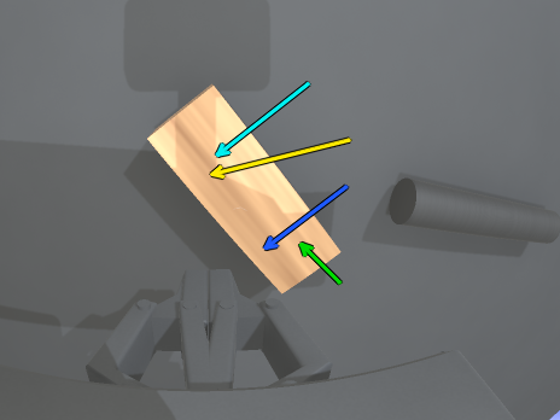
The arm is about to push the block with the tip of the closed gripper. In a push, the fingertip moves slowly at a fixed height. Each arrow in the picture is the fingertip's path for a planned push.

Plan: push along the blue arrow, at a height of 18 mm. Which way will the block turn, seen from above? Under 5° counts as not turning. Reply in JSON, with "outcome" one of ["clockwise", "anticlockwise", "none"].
{"outcome": "clockwise"}
